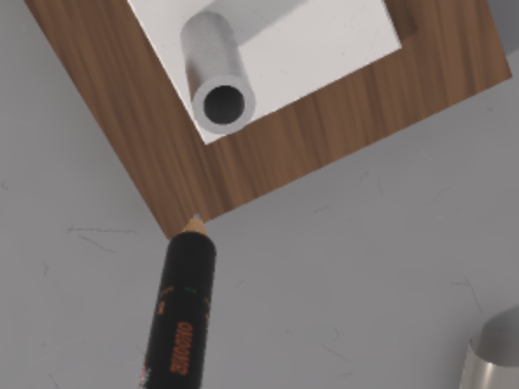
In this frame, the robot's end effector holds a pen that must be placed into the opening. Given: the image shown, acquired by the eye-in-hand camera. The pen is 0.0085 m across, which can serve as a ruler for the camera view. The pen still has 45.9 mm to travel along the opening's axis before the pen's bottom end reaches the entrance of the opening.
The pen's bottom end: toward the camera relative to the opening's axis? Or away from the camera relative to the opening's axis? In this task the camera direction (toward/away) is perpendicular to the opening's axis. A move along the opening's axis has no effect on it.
away
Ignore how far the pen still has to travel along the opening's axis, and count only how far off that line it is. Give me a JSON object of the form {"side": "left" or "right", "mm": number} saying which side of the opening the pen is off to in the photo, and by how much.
{"side": "left", "mm": 9.7}
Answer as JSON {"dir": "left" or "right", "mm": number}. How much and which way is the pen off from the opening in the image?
{"dir": "left", "mm": 9.7}
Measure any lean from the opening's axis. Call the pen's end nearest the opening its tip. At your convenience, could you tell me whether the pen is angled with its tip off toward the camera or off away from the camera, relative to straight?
Away
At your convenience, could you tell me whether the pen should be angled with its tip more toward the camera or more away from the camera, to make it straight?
Toward
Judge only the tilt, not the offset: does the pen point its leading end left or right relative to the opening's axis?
right
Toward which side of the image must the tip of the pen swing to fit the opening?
Left
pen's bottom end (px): [197, 215]
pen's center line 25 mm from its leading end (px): [186, 285]
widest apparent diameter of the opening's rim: 42 px
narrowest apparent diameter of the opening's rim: 39 px
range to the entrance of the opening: 21.8 cm
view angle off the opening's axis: 23°
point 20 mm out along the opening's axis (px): [233, 142]
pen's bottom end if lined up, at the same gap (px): [248, 200]
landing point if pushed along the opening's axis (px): [182, 118]
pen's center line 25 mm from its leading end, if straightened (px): [209, 288]
